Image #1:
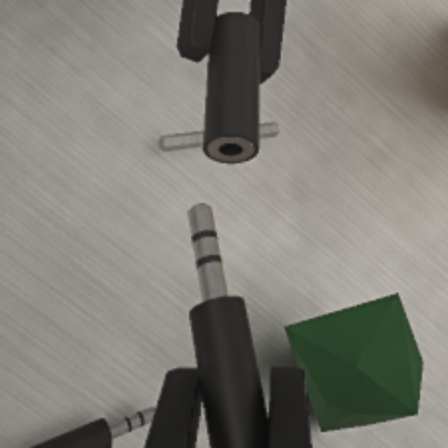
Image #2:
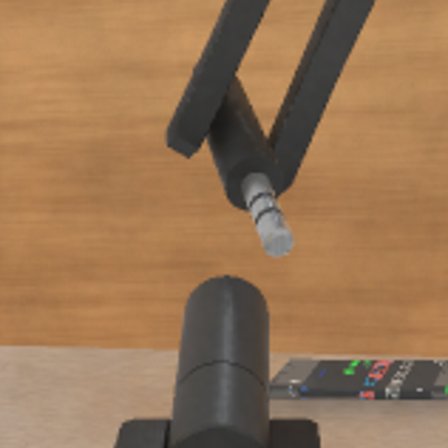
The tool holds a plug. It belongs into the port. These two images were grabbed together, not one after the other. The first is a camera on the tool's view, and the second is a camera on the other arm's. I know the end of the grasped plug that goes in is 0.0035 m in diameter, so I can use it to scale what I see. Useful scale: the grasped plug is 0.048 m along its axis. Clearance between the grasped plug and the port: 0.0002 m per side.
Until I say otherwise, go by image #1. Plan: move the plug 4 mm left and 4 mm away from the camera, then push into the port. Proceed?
No. That move goes the wrong way. Tilt the plug's back end 13° left and 2° toward the camera, pivoting on its leading end. Move the plug 4 mm right and 4 mm away from the camera. Then slide it straight in.
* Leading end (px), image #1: (198, 207)
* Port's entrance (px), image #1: (230, 149)
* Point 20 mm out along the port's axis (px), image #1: (226, 278)
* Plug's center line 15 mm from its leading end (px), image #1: (218, 315)
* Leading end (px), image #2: (279, 245)
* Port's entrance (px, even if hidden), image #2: (226, 315)
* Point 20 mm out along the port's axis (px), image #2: (231, 223)
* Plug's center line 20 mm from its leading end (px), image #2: (244, 160)
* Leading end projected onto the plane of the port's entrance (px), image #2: (281, 300)
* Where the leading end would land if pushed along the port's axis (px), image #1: (203, 134)
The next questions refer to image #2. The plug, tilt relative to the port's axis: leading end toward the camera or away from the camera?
Away
